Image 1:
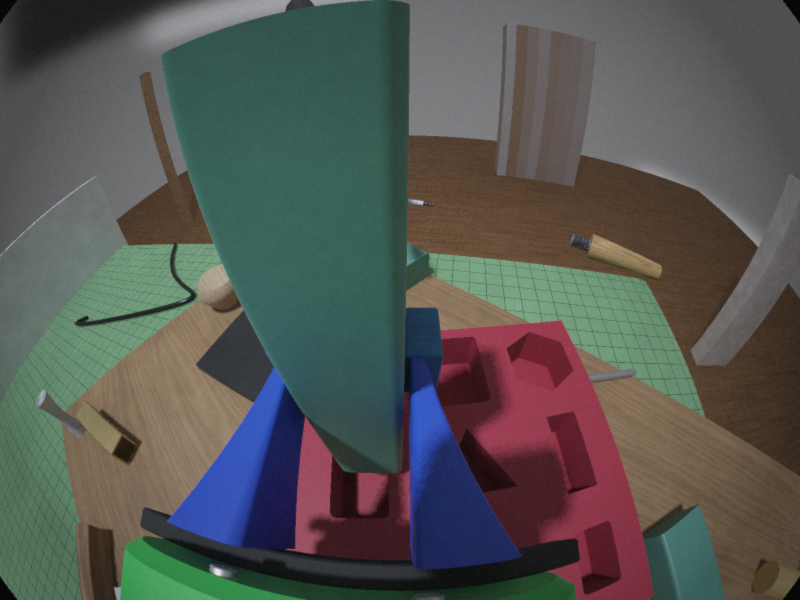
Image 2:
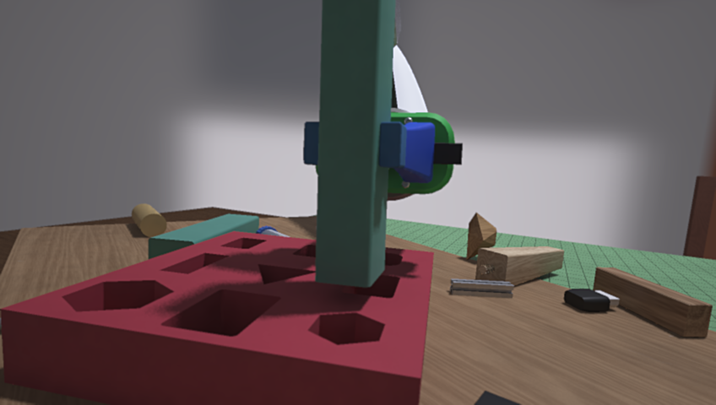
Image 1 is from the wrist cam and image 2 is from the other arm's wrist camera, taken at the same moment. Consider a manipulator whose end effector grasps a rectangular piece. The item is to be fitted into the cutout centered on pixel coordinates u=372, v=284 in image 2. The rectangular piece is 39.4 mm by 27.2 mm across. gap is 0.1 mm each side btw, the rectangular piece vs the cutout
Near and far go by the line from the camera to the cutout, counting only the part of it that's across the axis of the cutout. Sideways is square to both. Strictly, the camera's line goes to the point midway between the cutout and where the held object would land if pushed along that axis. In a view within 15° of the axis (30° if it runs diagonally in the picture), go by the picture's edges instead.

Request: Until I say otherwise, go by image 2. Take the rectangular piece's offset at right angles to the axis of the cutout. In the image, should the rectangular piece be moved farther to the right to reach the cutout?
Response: Yes
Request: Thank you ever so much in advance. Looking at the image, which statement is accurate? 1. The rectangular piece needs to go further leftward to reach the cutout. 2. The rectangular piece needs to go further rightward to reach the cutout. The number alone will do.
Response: 2
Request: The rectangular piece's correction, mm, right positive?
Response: 11.3 mm
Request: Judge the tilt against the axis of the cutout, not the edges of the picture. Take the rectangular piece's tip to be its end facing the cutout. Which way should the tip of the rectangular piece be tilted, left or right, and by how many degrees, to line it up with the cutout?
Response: Left, 2 degrees
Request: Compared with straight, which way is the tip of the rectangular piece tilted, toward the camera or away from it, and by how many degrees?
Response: Toward the camera, 2°
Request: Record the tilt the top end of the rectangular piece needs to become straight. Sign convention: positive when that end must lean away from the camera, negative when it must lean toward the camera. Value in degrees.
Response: -2°
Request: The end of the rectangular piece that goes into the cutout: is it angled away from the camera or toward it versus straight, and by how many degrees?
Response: Toward the camera, 2°
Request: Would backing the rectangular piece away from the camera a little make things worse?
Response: No
